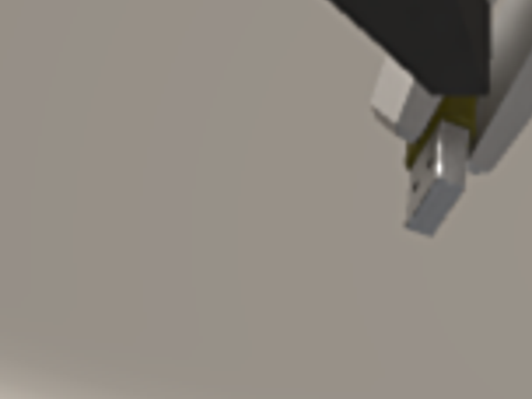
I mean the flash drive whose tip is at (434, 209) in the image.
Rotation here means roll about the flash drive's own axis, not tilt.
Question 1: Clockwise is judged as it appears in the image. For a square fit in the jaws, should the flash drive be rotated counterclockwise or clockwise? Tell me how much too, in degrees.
Clockwise, 9°

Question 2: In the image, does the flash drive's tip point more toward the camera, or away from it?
Toward

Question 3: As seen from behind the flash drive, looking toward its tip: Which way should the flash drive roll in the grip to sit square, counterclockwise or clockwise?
Counterclockwise

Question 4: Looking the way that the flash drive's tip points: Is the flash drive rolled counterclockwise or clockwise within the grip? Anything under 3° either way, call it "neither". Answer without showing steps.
Clockwise
